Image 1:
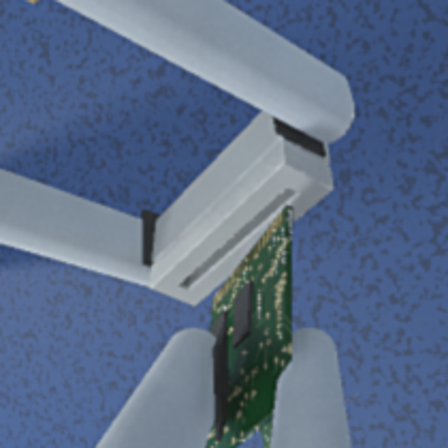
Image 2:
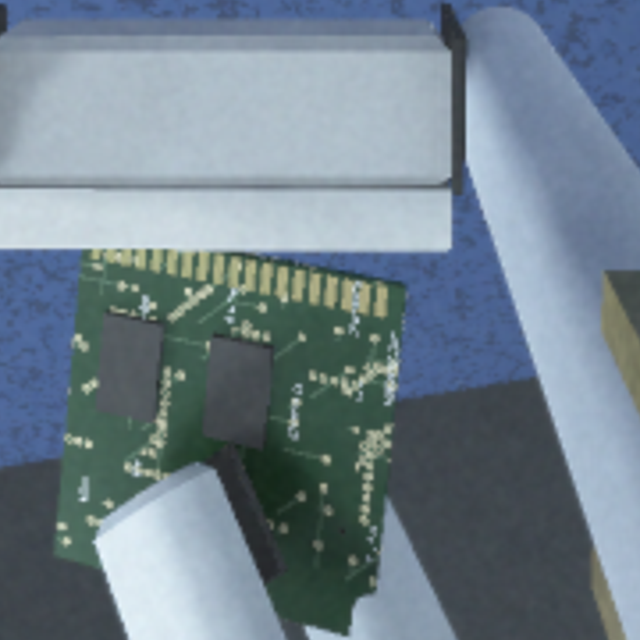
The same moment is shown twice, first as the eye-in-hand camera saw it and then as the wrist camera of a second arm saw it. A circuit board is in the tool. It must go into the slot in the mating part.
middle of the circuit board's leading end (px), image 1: (248, 255)
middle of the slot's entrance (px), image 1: (234, 243)
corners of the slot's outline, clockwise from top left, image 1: (180, 285), (288, 189), (297, 194), (188, 289)
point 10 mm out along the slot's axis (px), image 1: (234, 278)
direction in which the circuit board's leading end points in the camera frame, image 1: [0.01, -0.80, 0.59]
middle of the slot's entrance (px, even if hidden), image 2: (222, 229)
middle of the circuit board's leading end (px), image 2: (240, 252)
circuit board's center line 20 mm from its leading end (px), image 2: (225, 414)
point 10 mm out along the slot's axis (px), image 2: (222, 312)
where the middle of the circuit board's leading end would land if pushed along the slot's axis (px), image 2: (240, 221)
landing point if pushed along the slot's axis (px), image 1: (248, 243)
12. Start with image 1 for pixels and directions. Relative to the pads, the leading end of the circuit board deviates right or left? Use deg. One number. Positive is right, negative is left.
0
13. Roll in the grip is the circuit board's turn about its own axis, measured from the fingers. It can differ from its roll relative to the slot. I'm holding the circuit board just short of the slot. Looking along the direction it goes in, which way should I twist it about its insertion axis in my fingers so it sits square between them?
Counterclockwise
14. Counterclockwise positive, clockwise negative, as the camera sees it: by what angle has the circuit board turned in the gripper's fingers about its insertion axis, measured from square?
-28°
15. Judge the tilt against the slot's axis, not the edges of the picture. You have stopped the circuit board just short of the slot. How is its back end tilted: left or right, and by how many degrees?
Left, 3°
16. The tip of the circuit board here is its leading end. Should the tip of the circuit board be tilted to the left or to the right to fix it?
The tip should be tilted to the left.
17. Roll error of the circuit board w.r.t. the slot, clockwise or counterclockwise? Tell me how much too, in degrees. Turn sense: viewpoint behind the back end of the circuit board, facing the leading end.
counterclockwise, 13°
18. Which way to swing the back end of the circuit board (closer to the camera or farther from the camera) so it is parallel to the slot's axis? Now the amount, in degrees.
closer, 5°
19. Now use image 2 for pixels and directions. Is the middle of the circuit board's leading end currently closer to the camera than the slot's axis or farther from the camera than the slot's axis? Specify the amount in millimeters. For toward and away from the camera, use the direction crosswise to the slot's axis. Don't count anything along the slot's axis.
farther, 2.4 mm
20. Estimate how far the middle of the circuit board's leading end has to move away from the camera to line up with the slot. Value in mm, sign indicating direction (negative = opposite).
-2.4
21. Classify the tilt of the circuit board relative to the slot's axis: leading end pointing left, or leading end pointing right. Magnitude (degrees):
right, 6°
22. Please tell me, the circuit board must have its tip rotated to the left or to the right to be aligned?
To the left.
